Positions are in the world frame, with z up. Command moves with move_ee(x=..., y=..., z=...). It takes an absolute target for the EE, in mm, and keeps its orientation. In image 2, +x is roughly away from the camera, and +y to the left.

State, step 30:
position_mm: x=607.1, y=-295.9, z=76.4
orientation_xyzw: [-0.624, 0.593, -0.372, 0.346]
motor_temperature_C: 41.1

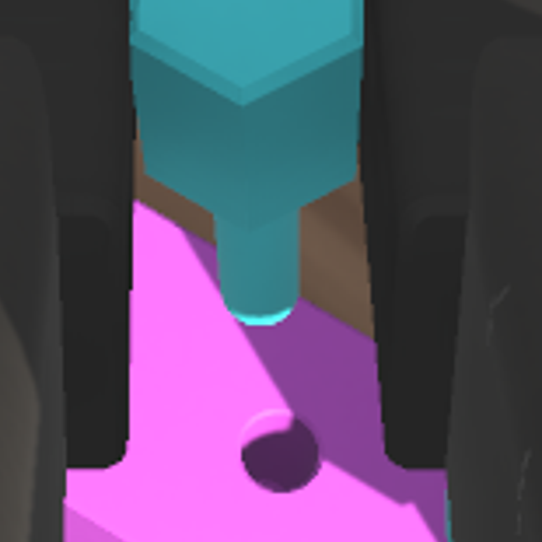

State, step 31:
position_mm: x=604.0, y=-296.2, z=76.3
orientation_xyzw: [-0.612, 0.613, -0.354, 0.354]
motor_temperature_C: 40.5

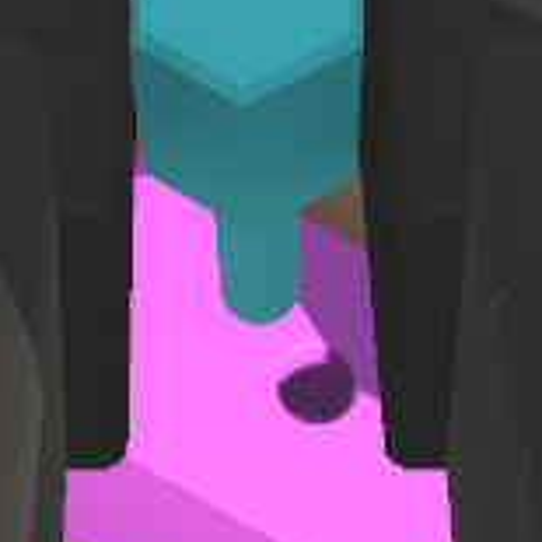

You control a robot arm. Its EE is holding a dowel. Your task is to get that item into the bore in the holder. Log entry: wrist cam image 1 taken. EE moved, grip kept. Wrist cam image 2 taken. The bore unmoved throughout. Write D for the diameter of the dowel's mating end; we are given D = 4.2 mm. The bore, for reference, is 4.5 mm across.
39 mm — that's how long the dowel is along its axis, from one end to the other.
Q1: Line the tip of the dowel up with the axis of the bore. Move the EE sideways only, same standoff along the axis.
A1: move_ee(x=602.6, y=-299.8, z=76.3)
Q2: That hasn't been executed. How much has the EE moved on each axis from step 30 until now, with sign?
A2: x=-3.1, y=-0.3, z=-0.1
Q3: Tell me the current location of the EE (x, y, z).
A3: x=604.0, y=-296.2, z=76.3
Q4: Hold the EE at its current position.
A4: move_ee(x=604.0, y=-296.2, z=76.3)
